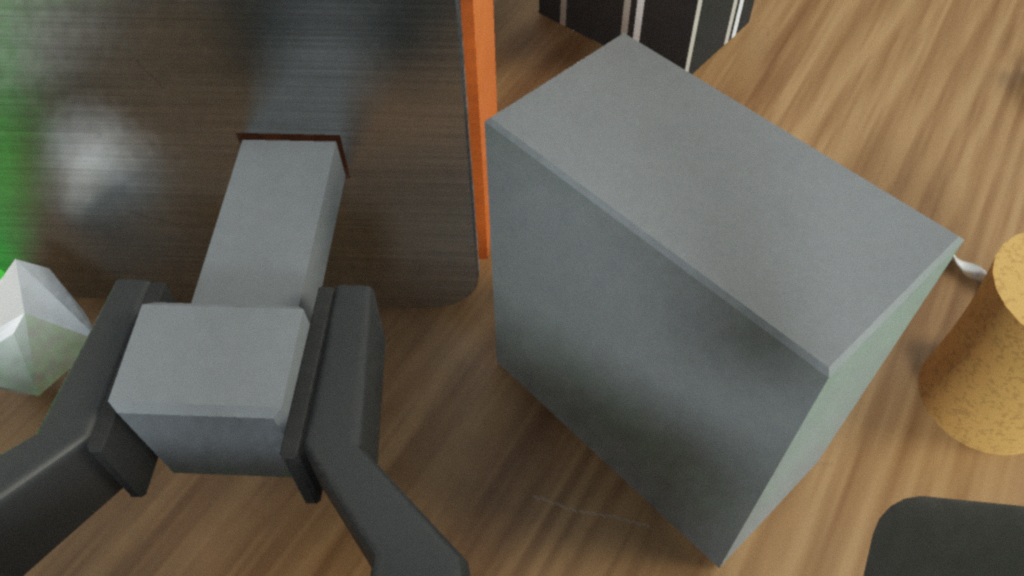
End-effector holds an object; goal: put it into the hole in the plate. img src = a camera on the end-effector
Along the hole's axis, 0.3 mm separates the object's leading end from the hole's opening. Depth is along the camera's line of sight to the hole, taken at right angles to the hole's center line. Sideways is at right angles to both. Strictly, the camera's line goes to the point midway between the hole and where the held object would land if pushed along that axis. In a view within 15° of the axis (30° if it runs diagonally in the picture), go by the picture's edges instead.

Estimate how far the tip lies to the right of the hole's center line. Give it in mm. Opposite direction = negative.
0.2
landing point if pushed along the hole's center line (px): [295, 156]
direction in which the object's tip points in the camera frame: [0.05, -0.83, 0.56]
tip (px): [295, 158]
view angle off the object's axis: 50°
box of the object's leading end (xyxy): [242, 139, 345, 175]
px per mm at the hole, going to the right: 6.6
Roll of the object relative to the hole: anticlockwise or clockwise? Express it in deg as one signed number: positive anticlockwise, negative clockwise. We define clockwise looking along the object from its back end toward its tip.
0
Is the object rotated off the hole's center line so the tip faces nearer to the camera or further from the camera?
nearer
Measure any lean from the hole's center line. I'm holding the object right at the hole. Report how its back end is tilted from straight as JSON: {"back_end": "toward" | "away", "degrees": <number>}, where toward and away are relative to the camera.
{"back_end": "away", "degrees": 2}
